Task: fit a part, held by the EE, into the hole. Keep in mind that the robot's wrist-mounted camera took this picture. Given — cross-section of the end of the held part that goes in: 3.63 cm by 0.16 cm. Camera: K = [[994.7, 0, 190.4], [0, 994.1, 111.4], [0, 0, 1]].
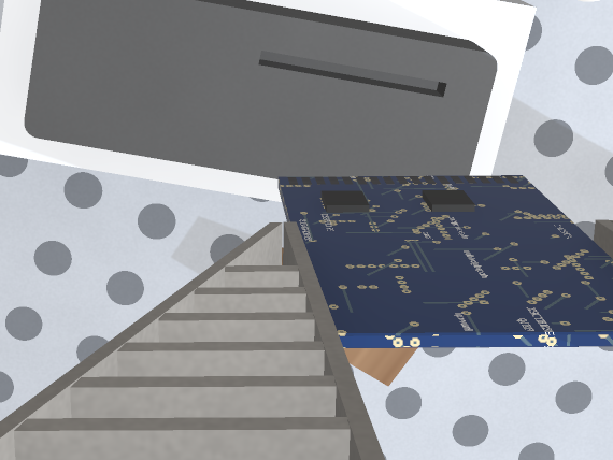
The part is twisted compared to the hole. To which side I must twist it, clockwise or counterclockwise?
Clockwise

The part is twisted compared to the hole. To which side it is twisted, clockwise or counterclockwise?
Counterclockwise

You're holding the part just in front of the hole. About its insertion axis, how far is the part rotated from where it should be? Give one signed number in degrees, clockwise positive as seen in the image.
-11°

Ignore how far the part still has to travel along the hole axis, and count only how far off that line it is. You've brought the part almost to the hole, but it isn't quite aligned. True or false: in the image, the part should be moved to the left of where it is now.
False

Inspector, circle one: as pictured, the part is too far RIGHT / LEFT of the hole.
Left

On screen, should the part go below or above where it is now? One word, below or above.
above

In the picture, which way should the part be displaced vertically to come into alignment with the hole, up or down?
Up

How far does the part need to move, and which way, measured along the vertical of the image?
4.6 mm toward the top
